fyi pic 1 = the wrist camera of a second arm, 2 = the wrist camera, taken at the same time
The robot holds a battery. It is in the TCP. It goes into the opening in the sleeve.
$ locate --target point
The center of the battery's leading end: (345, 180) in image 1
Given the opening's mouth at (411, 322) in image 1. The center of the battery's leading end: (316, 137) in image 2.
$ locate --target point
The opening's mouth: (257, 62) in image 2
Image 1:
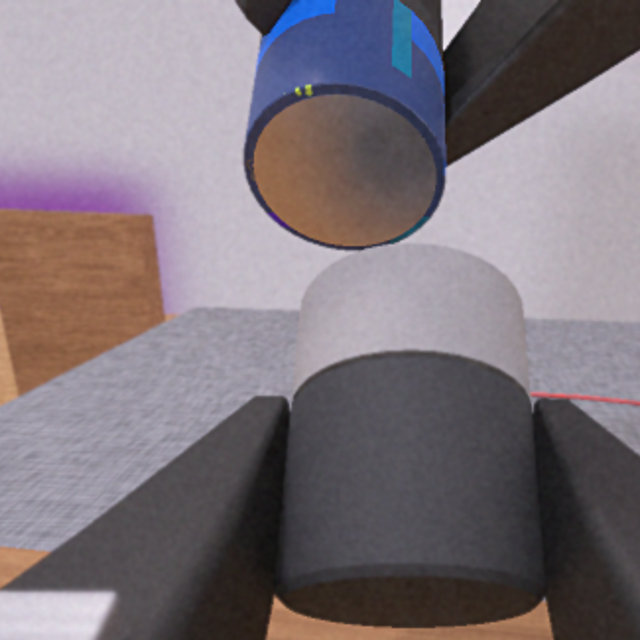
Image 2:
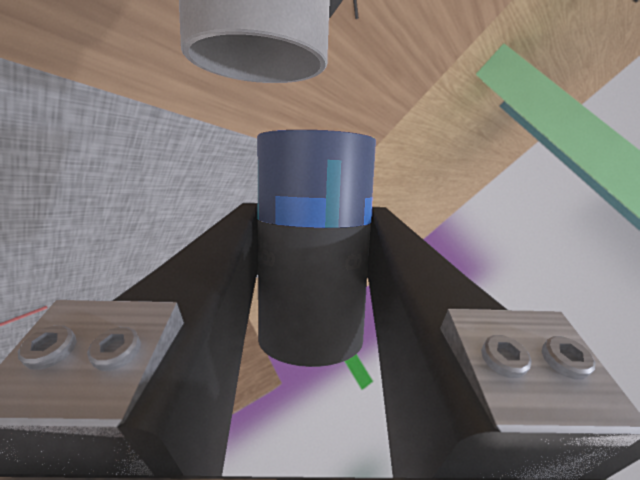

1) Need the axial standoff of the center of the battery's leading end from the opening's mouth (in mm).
19
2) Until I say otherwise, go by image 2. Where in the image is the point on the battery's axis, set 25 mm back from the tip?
(314, 225)
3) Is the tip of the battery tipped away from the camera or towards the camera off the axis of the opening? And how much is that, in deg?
0°
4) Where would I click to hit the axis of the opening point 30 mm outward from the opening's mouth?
(257, 176)
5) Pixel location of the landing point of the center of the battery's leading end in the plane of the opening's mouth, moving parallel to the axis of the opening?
(319, 65)
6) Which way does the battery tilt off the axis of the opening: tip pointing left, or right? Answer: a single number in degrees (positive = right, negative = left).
0
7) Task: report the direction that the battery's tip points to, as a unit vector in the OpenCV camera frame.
[0.03, -0.98, -0.19]
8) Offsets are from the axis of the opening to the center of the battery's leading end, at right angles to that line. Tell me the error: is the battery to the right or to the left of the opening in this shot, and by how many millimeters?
To the right, 17 millimeters
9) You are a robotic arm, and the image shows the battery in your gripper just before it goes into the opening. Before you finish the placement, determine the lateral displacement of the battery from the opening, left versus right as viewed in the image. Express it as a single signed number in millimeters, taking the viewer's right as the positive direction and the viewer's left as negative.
+17 mm
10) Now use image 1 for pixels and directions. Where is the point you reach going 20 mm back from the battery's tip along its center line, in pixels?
(351, 97)
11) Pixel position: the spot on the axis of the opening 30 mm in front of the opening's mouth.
(412, 191)
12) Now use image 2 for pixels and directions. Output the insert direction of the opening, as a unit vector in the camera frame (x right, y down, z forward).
[0.03, -0.98, -0.19]
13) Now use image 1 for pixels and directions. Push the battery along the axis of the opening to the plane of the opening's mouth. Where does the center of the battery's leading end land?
(340, 270)
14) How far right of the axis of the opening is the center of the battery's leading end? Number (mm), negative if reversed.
-12
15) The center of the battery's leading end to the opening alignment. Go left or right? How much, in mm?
12 mm right
